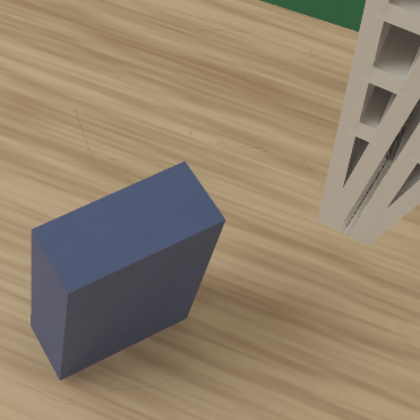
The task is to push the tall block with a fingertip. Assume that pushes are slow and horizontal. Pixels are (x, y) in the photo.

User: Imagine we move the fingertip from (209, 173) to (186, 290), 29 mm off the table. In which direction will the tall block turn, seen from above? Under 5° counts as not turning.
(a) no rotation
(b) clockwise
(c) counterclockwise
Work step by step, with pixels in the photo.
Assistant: In the photo, it goes mostly down.
The center of mass is at (117, 278). Projected to the push's height, it's at (114, 294).
The push's line passes right of the center of mass.
Pushing down, right of the center of mass, turns it clockwise.
Answer: b
